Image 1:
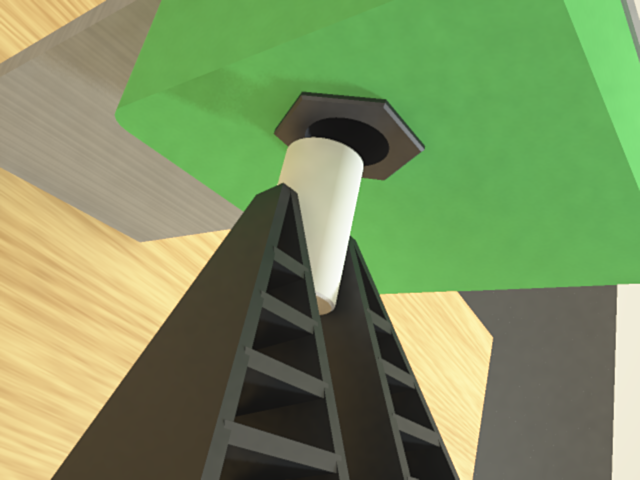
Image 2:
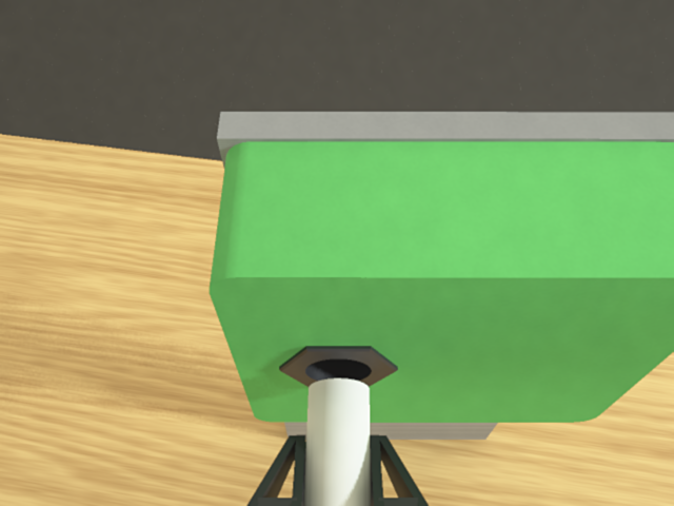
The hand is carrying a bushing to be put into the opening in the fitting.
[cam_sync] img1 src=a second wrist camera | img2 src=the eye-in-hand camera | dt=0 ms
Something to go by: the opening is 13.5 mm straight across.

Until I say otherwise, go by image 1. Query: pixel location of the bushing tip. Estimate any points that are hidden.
(324, 160)
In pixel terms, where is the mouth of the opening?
(346, 143)
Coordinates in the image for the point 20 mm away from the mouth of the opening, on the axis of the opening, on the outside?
(322, 258)
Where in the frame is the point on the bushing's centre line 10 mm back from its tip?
(311, 215)
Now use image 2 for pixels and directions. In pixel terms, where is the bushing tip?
(338, 389)
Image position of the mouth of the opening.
(338, 371)
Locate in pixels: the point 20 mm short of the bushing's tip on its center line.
(337, 491)
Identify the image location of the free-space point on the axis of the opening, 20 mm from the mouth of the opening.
(338, 473)
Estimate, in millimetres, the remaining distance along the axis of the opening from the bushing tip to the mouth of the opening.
2 mm
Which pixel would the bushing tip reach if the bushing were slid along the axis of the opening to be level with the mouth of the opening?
(338, 378)
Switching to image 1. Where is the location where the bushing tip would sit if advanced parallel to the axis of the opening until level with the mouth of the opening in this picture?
(327, 148)
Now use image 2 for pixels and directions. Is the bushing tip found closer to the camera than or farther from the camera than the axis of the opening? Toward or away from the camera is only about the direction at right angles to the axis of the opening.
Farther
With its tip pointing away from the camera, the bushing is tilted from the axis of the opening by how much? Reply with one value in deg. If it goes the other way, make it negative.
0
